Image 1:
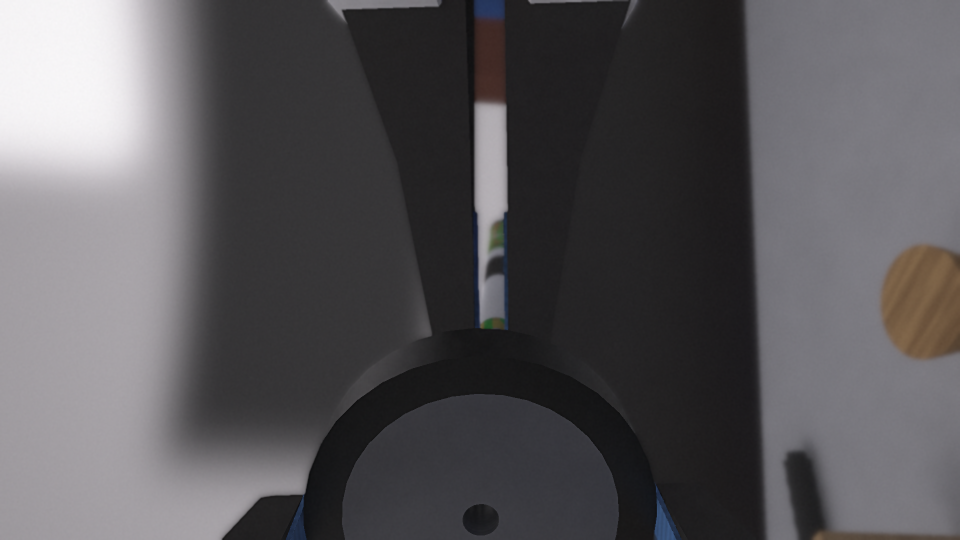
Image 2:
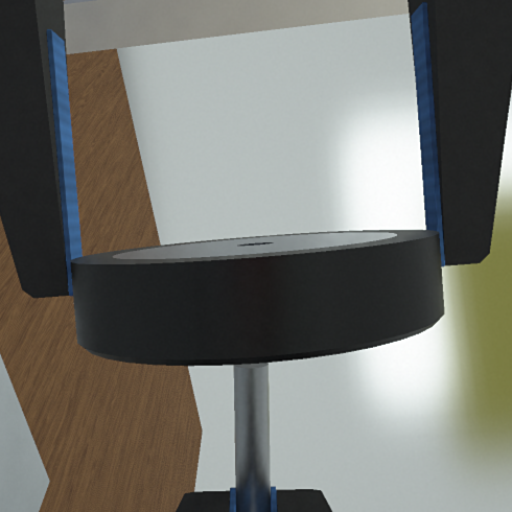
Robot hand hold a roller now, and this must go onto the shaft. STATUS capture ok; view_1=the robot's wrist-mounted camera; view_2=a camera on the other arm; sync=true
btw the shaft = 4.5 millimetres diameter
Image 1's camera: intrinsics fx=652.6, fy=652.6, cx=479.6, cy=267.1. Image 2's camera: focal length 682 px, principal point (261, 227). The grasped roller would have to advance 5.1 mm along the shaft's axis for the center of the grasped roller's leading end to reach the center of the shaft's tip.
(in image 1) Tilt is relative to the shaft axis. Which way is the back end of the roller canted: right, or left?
It's canted right.
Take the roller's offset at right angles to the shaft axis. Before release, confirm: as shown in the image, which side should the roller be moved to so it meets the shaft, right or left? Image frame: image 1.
Right
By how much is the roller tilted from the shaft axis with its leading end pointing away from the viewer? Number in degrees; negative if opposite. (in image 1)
0.6
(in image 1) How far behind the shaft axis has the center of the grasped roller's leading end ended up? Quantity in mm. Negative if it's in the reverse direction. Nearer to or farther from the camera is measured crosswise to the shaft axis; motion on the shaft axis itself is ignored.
0.7
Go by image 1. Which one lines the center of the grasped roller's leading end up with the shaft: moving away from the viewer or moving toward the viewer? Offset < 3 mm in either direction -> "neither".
neither
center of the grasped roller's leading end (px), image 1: (479, 474)
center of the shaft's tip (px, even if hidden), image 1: (490, 451)
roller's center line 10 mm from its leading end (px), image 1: (480, 518)
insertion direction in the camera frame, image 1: [0.04, -0.27, 0.96]
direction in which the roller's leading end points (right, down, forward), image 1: [-0.02, -0.27, 0.96]
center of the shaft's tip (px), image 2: (251, 364)
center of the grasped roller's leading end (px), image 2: (261, 323)
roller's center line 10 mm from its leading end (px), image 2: (255, 246)
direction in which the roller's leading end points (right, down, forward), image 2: [0.08, 1.00, 0.03]
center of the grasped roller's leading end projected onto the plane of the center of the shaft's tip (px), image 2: (261, 362)
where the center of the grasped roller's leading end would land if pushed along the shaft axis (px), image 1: (481, 455)
